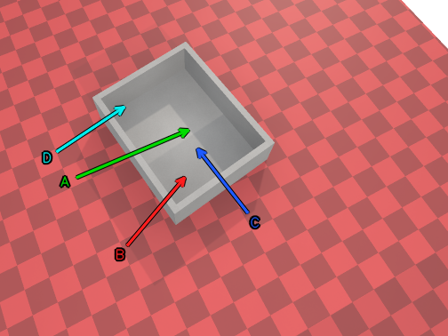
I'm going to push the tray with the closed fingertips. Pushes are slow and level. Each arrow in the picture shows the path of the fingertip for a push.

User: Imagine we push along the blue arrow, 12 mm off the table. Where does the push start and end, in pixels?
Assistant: From (247, 212) to (198, 149)

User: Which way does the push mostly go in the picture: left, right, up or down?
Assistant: up

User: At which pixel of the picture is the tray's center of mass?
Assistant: (181, 131)

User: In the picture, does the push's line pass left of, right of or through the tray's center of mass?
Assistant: Through it

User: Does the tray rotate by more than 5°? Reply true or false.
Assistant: false
